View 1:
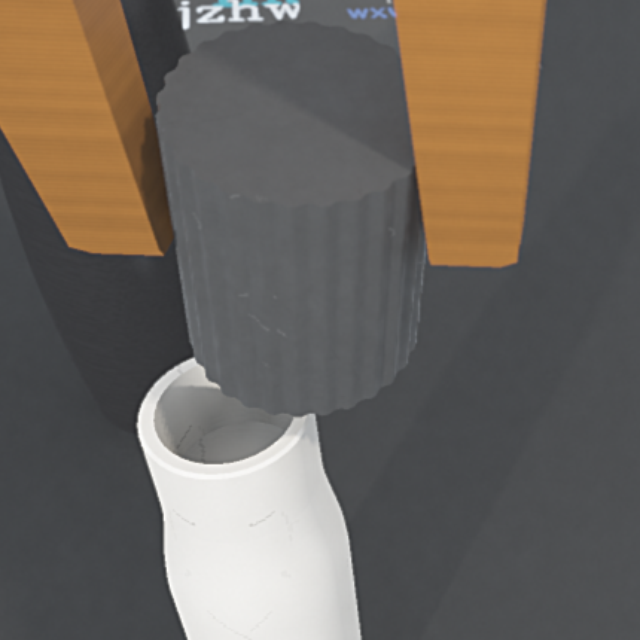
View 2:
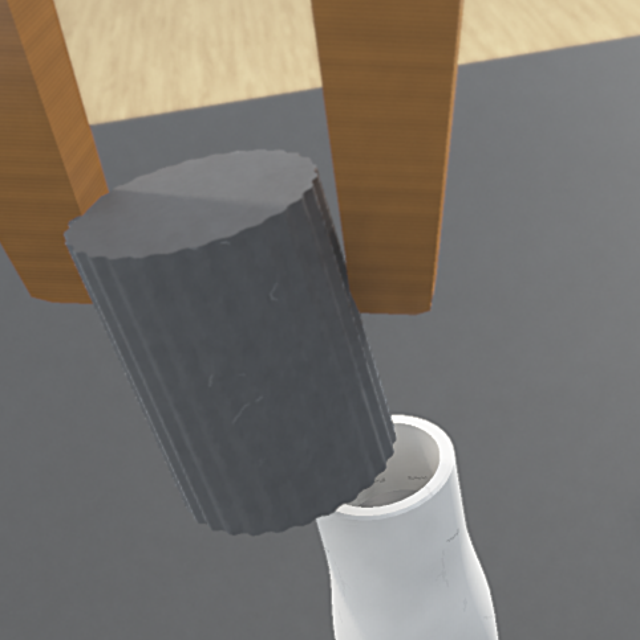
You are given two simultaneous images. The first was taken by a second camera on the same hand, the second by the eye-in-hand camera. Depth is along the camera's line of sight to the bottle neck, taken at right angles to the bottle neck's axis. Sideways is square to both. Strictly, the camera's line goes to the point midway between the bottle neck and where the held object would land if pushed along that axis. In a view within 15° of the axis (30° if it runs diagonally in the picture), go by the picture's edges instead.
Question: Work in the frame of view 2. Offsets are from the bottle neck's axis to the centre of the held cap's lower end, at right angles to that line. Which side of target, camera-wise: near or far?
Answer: Near.

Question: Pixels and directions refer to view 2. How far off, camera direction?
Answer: 3.0 mm too close to the camera.

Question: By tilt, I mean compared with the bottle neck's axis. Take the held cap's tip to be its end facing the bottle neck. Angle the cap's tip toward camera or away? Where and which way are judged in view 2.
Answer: away

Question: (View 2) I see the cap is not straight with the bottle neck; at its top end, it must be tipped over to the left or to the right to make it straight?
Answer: It must be tipped to the right.

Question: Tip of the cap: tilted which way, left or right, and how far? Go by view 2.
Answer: 4° to the right

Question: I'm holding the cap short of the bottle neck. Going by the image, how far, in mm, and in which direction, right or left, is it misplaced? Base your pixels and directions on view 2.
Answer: 7.8 mm, left
